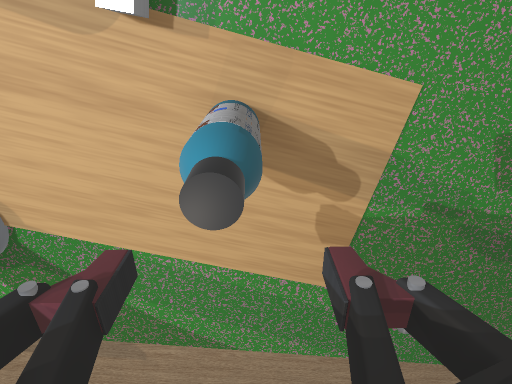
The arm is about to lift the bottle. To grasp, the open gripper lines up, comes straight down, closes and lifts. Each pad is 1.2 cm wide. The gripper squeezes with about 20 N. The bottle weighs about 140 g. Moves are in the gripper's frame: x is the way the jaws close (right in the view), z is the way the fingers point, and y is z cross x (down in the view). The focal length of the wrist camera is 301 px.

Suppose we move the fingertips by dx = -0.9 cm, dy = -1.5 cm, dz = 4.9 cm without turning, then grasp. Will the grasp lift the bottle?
Yes

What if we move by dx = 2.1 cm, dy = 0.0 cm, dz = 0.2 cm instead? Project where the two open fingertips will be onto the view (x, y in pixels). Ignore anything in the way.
[194, 258] and [378, 255]

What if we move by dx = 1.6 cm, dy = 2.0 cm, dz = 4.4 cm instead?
[203, 238] and [333, 236]

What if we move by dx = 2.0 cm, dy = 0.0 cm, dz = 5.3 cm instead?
[209, 197] and [340, 195]
